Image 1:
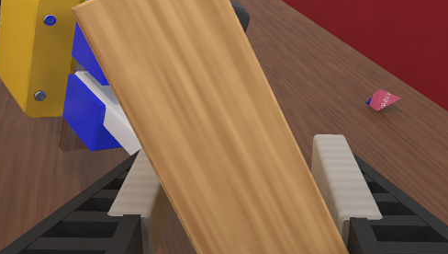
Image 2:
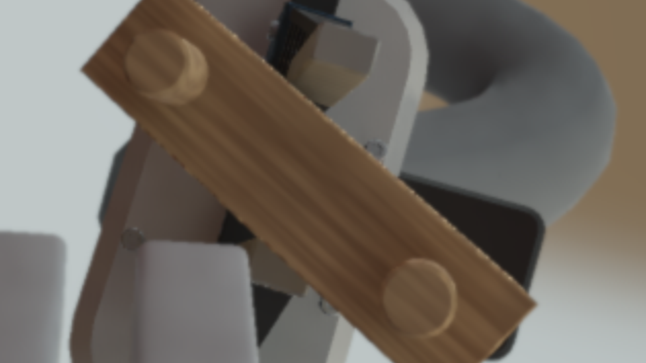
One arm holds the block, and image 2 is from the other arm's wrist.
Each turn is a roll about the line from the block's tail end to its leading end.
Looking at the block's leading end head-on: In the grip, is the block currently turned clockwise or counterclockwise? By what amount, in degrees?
clockwise, 26.5°
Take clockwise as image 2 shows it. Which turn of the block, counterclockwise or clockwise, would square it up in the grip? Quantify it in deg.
counterclockwise, 26.5°
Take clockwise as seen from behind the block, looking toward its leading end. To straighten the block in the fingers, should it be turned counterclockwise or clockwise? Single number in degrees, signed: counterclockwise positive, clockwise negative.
-26.5
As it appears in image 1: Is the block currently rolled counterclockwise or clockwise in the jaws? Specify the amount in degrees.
counterclockwise, 26.5°
